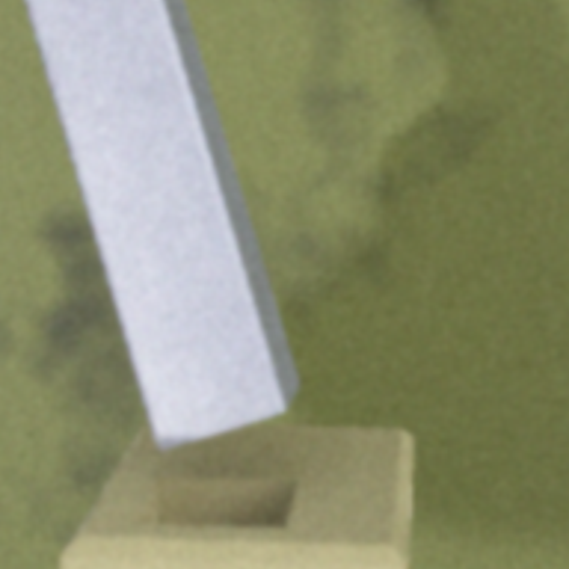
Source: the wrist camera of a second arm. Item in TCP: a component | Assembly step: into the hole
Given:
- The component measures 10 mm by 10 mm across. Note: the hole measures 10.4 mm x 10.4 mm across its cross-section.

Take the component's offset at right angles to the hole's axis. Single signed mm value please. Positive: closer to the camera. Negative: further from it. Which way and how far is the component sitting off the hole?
-7
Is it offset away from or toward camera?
Away
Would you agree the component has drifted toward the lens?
No
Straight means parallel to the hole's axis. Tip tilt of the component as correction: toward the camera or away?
As correction, the tip should be tilted 5° away from the camera.
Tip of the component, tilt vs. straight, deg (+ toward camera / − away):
5°
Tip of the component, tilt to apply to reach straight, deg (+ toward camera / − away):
-5°
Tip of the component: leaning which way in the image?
Right
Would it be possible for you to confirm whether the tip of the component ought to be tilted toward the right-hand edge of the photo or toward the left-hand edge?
It ought to be tilted toward the left-hand edge.
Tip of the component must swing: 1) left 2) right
1
